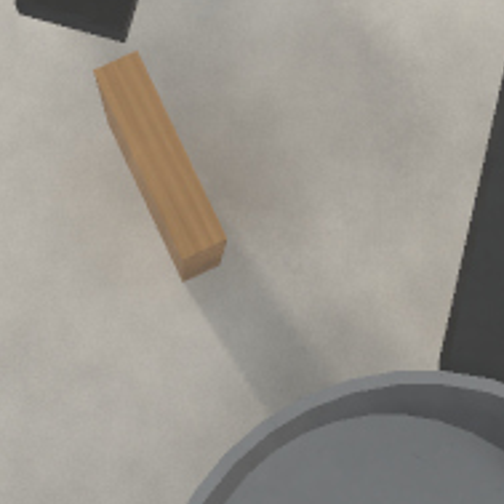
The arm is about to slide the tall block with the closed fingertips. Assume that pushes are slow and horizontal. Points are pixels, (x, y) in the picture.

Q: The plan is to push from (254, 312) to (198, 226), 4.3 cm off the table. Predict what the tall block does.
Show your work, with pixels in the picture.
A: In the picture, it goes mostly up.
The center of mass is at (161, 175).
The push's line passes through the center of mass.
Pushing up, through the center of mass, slides it with almost no turn.
Answer: It slides along with almost no turn.
